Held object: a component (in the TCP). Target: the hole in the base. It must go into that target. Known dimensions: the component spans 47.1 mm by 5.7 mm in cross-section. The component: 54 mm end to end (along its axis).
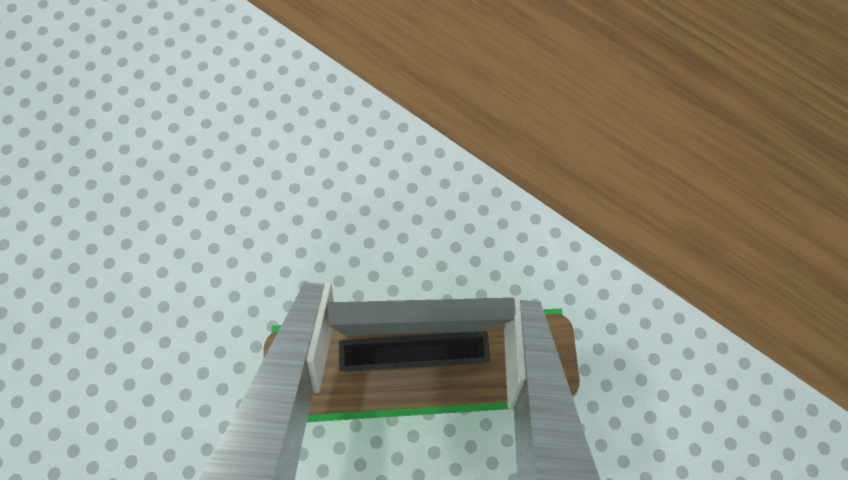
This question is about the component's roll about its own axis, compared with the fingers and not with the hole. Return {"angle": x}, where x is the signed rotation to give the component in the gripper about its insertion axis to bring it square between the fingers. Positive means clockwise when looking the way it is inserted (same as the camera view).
{"angle": 7}
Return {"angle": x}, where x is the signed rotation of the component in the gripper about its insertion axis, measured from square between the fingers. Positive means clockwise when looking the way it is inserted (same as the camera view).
{"angle": -7}
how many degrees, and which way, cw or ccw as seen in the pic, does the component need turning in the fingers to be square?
7° cw
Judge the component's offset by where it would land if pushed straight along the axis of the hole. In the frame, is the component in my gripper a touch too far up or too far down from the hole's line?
up
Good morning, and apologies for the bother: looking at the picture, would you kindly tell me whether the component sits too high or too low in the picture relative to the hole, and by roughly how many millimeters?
Too high, by 9 mm
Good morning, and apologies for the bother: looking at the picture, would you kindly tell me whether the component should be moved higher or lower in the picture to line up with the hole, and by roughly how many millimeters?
Lower, by 9 mm
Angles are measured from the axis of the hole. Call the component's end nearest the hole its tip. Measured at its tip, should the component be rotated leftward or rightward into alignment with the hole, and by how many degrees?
Rightward, 3°
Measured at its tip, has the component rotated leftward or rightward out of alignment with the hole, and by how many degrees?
Leftward, 3°
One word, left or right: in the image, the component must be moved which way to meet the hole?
right
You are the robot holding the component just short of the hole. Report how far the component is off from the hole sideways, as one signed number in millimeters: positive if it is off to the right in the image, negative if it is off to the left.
-1 mm
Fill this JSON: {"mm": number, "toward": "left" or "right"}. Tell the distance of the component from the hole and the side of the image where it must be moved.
{"mm": 1, "toward": "right"}
